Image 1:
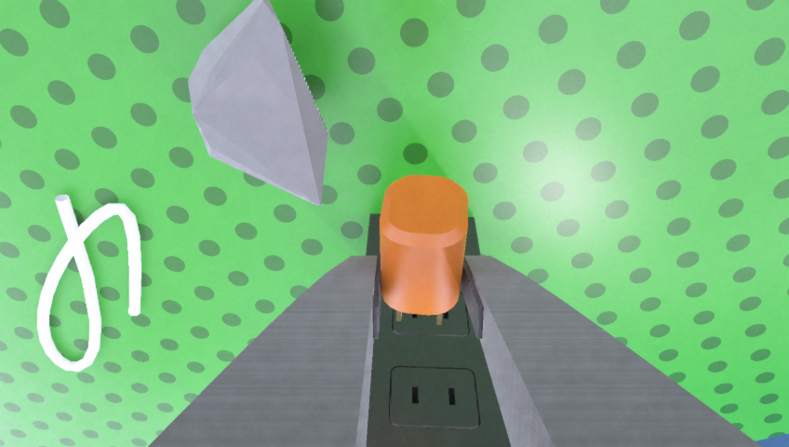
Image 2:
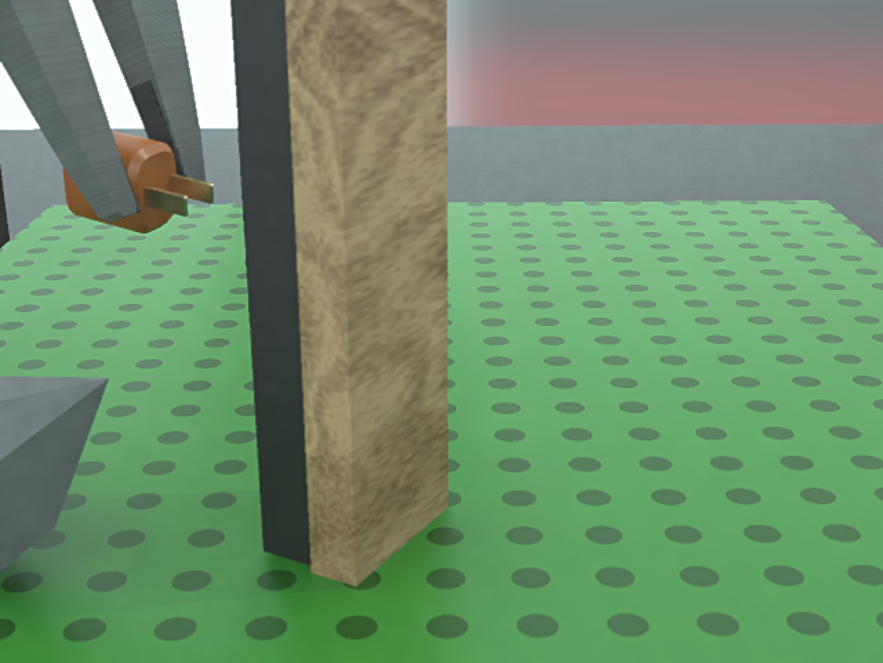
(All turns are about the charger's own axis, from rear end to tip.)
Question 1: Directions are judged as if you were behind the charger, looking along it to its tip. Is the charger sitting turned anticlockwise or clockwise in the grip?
Clockwise

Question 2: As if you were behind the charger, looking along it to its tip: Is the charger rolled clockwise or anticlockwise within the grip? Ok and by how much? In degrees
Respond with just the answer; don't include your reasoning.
Clockwise, 6.6°
